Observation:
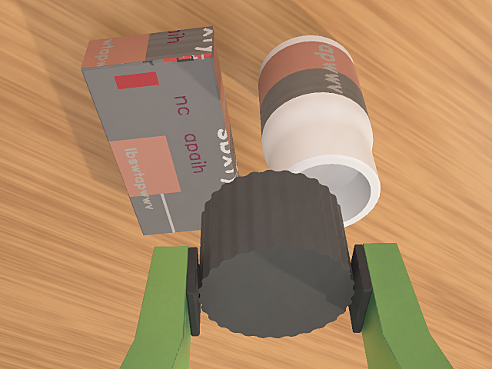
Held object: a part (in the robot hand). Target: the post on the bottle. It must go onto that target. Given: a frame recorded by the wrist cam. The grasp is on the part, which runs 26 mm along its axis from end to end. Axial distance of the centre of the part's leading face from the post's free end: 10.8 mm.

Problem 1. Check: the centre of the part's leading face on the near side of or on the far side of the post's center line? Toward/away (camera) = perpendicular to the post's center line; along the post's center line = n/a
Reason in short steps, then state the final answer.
Leading end at (271, 220), post at (326, 196)
Gap along the axis ≈ 10.8 mm
Pushed straight on, it lands at (269, 193)
Its miss has a component of 10.0 px to the near side
Scale that way ≈ 2.37 px/mm
Offset = 10.0 / 2.37 = 4.2 mm
Answer: Near side

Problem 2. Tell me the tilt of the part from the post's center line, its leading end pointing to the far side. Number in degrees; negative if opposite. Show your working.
If it were straight, the part would be seen about 48° from end-on
It's seen about 48° from end-on
Its rear end leans 48 - 48 = 0°
Answer: 0

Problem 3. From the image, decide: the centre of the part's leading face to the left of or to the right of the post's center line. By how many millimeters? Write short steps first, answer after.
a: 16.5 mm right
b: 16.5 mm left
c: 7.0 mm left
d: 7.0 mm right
Leading end at (271, 220), post at (326, 196)
Gap along the axis ≈ 10.8 mm
Pushed straight on, it lands at (269, 193)
Its miss has a component of 56.2 px left
Scale that way ≈ 3.41 px/mm
Offset = 56.2 / 3.41 = 16.5 mm
Answer: b
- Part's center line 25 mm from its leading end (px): (276, 295)
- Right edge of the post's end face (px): (378, 190)
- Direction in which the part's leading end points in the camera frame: [-0.03, -0.71, 0.70]
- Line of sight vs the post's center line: 46 deg
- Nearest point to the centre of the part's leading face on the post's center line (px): (330, 224)
